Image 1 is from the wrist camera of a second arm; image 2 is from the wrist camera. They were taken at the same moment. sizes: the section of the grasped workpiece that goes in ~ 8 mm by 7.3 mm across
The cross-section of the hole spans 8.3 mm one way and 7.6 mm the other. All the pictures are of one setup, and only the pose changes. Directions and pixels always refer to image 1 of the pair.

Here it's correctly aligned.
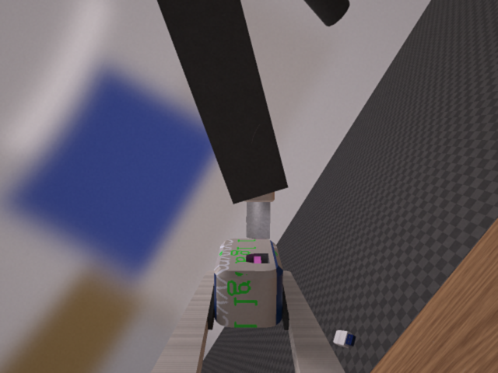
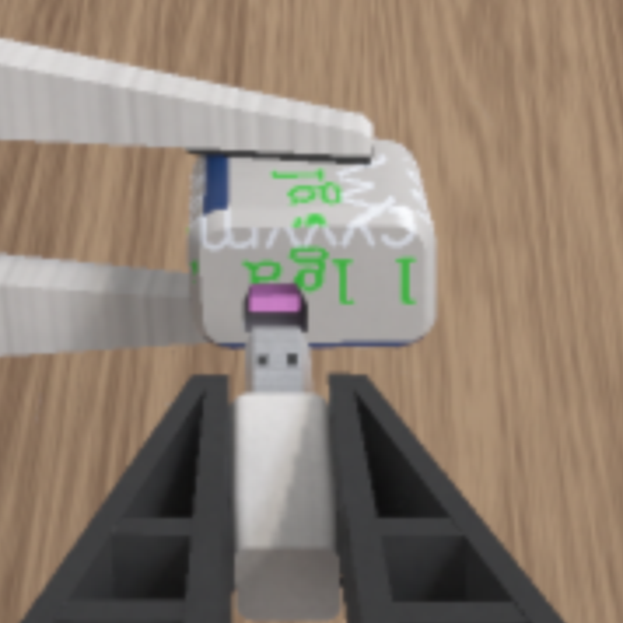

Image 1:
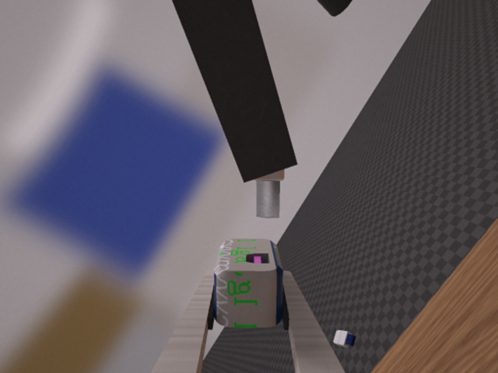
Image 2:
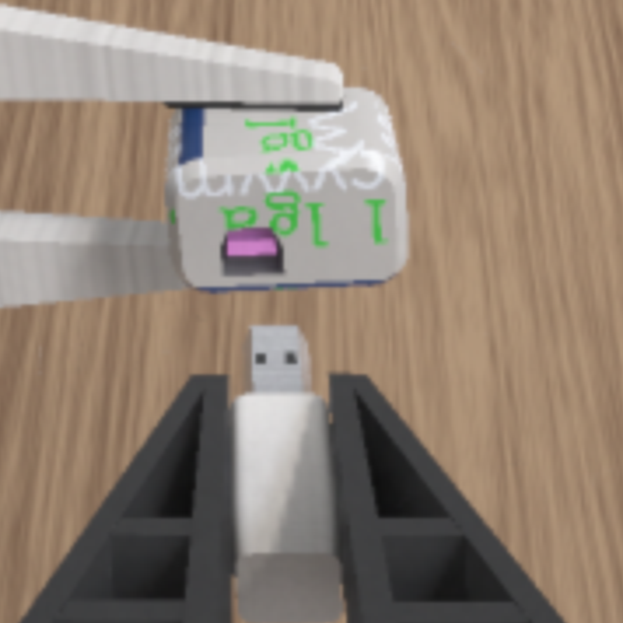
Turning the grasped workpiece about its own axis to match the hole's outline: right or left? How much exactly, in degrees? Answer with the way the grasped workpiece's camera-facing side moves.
Right, 2°

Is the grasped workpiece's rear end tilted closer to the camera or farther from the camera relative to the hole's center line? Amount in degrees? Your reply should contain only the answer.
0°

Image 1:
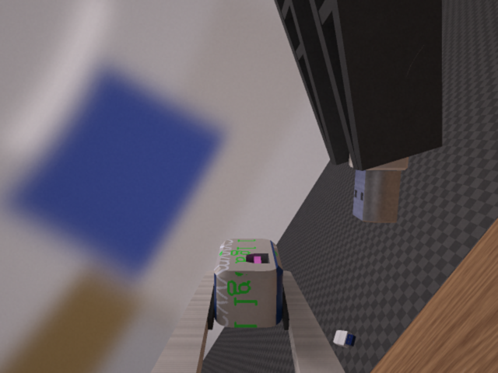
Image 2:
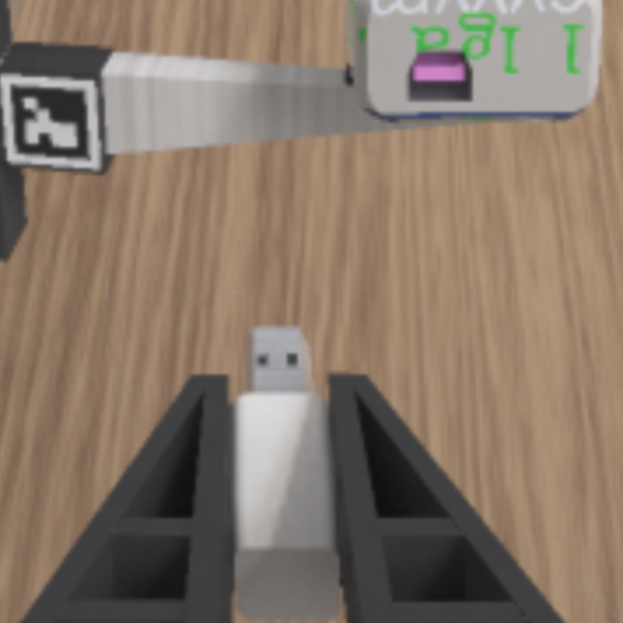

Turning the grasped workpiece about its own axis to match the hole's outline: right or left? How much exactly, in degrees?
Left, 1°

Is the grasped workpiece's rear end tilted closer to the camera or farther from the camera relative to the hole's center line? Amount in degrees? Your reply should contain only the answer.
0°

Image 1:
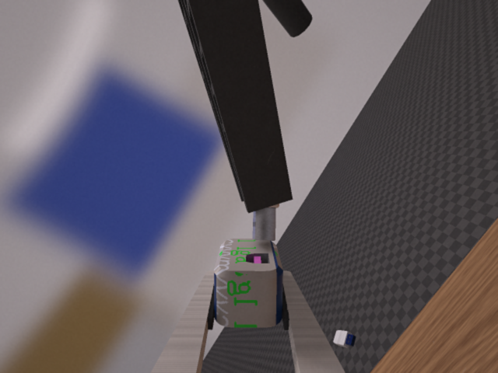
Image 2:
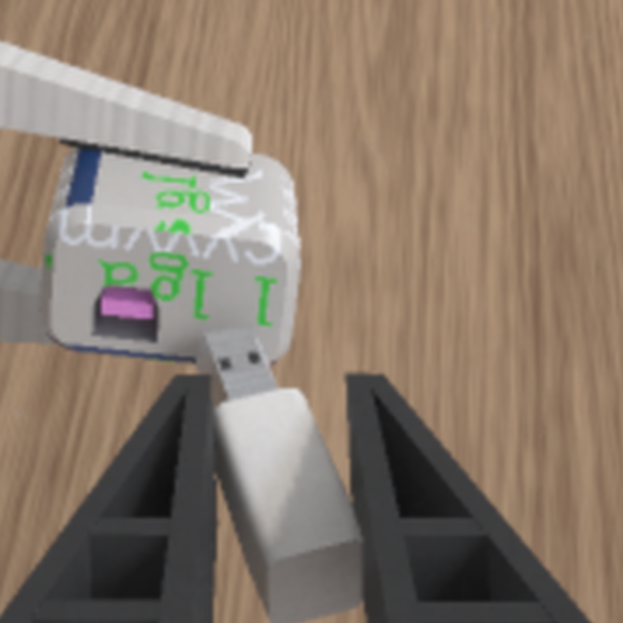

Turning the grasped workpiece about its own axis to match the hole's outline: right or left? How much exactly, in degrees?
Left, 8°

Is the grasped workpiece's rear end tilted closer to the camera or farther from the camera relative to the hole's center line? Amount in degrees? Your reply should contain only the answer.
Farther, 17°
